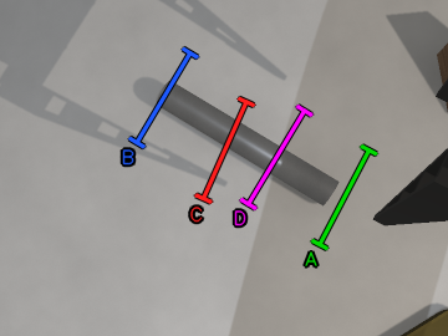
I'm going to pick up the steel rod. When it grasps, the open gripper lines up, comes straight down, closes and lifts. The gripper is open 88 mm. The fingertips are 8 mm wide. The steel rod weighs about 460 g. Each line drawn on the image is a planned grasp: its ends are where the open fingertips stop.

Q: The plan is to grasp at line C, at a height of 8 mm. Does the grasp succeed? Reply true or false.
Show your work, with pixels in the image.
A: Open fingertips: [203, 198] and [246, 101]
Way in: clear.
The fingers overlap it by 14 mm from their tips.
Width at the pads: 22 mm
Once gripped, the pads press on it about 5° from head-on.
Weight: about 460 g
Center of mass: [246, 142], 14 mm horizontally from the middle of where it's gripped
The pads can hold that.
Answer: true
